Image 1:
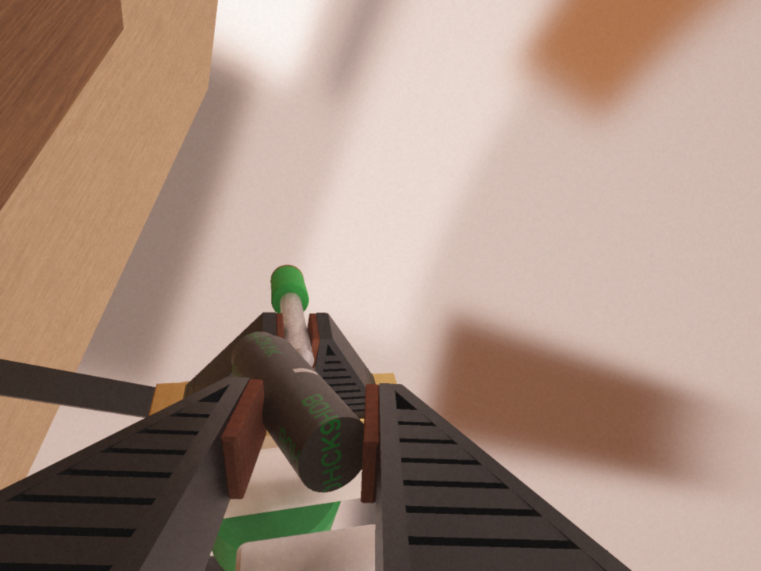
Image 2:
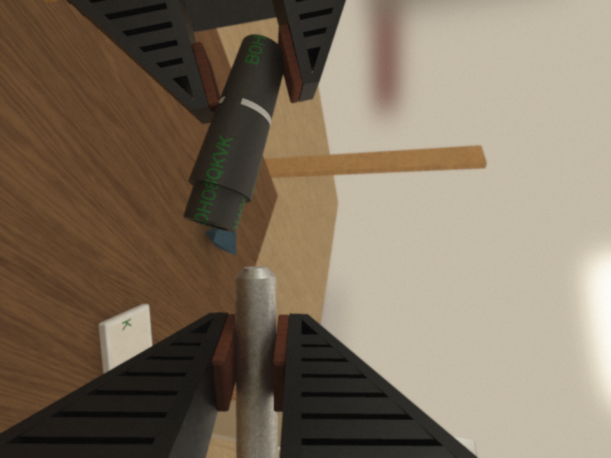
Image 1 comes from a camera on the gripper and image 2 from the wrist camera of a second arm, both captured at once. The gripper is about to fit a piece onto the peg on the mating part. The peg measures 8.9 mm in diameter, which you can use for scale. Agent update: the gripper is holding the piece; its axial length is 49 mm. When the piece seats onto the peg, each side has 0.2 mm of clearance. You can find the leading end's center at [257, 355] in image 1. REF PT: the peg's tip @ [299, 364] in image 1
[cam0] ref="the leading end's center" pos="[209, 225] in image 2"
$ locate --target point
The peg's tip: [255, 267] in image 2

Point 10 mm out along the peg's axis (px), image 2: [254, 222]
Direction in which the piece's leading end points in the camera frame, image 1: [-0.52, -0.17, 0.83]
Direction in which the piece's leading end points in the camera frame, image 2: [-0.25, 0.96, -0.15]
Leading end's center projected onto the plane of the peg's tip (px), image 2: [210, 265]
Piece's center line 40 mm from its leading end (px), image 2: [255, 82]
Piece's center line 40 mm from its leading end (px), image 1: [315, 428]
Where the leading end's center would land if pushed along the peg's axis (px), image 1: [258, 339]
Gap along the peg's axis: 9.8 mm
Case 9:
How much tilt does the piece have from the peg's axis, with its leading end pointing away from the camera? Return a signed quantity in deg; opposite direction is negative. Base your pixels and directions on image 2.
-4
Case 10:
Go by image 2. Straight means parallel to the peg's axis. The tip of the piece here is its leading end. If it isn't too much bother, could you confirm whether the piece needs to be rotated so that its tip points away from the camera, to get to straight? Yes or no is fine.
Yes
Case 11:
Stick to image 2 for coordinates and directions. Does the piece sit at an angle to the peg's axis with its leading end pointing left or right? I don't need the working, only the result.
Left
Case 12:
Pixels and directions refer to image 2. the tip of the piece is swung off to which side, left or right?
left
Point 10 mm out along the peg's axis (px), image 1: [302, 381]
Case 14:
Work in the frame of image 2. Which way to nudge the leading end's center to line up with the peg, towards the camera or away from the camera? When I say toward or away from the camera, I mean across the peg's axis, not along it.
Towards
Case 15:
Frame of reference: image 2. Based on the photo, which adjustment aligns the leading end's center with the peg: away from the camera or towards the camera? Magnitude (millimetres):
Towards, 10.5 mm
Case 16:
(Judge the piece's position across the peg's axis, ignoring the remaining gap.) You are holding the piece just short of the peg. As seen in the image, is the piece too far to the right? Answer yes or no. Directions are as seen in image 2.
No
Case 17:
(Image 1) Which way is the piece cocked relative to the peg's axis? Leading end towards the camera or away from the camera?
Away
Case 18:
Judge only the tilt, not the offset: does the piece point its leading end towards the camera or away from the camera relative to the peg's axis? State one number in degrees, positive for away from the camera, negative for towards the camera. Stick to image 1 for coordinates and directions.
6
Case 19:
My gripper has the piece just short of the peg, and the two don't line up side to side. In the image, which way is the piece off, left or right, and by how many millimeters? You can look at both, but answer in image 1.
Left, 11.5 mm
